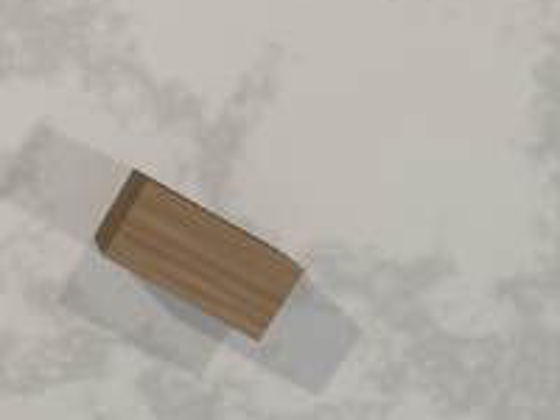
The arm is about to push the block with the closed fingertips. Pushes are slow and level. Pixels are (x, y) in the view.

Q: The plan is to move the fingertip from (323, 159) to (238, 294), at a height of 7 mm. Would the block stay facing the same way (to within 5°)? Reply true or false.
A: false
